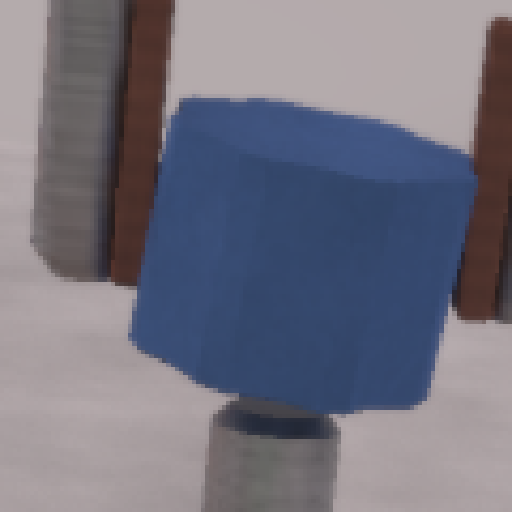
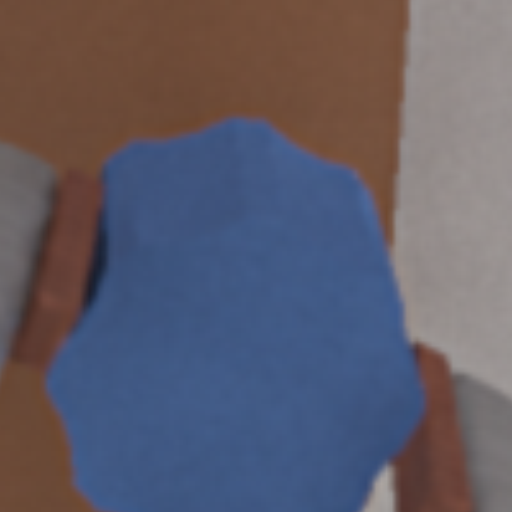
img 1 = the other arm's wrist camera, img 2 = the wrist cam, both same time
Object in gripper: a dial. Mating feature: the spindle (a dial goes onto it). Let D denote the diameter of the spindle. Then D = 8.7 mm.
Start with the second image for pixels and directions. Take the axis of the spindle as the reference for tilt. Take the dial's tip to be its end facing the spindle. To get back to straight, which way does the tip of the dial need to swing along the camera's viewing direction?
Away from the camera

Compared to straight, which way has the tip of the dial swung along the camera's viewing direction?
Toward the camera

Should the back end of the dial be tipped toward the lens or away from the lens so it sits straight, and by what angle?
Toward the lens, 8.3°

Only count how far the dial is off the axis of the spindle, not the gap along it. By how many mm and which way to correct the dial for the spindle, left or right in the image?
1.9 mm left

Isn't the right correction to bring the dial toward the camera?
No

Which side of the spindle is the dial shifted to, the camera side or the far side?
The camera side, 3.3 mm.

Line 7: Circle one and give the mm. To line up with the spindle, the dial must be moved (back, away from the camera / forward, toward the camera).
Back, away from the camera, 3.3 mm
